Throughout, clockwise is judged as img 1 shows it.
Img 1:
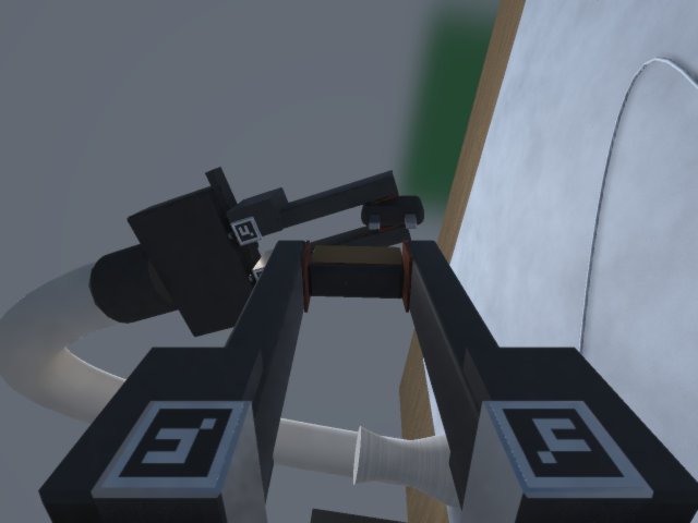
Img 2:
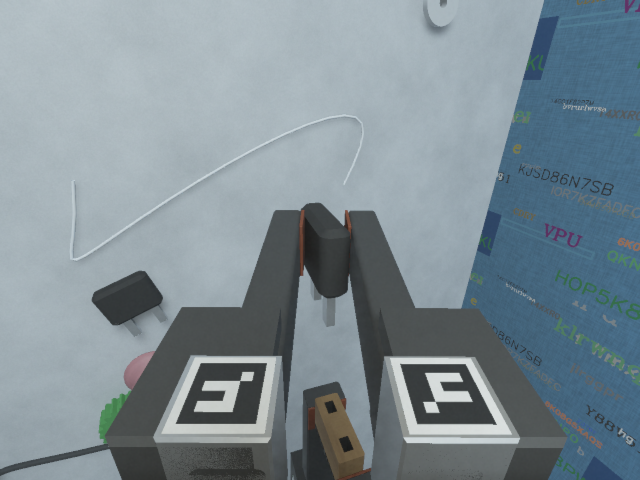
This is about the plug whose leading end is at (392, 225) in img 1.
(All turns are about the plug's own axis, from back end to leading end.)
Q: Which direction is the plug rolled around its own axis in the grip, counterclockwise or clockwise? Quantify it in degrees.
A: 16 degrees clockwise
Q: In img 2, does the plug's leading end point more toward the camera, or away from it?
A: Away
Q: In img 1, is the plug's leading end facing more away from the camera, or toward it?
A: Toward
